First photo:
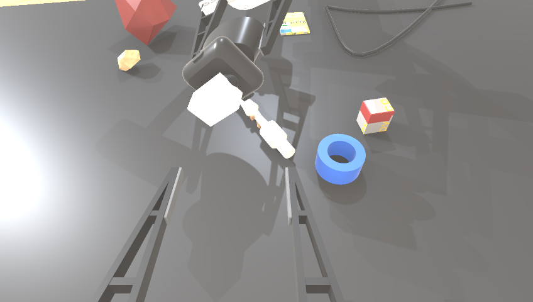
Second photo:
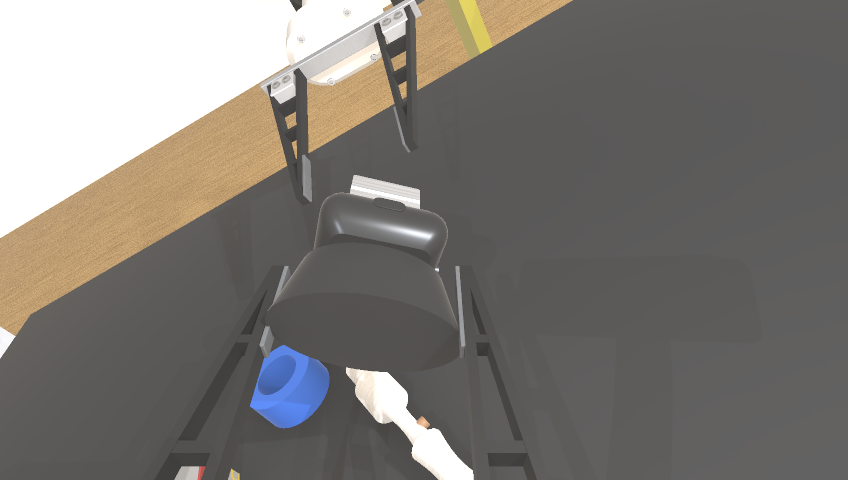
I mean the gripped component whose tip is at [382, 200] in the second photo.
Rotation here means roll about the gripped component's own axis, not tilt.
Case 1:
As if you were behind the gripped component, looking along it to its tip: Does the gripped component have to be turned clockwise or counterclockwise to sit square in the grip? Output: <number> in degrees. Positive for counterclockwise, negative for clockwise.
15
